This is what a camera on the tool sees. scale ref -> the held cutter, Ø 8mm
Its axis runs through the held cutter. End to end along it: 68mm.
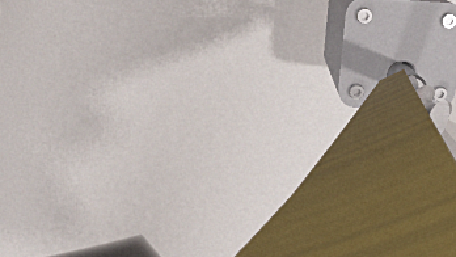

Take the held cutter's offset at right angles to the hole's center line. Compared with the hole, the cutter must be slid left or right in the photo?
Right
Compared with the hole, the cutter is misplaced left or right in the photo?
Left
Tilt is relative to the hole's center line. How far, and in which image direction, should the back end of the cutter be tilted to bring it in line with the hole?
8° to the right
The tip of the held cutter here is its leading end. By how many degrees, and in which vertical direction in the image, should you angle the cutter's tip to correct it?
11° up
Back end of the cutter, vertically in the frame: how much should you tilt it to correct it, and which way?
11°, down
